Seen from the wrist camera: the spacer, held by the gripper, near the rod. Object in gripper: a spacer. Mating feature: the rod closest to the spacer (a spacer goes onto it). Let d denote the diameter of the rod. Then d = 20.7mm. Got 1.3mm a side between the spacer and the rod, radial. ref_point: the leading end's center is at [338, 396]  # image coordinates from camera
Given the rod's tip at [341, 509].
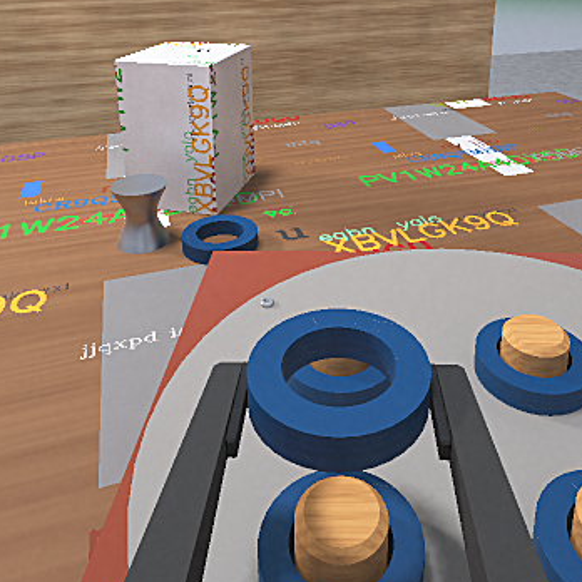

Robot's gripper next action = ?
It's lined up and straight, so slide it straight on.
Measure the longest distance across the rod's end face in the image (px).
76 px
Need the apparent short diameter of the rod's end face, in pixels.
70 px
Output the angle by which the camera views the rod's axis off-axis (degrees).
40°
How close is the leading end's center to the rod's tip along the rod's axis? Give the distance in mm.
29.5 mm
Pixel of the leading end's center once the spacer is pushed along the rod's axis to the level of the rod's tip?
[337, 508]
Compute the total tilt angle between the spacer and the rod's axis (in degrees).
0°
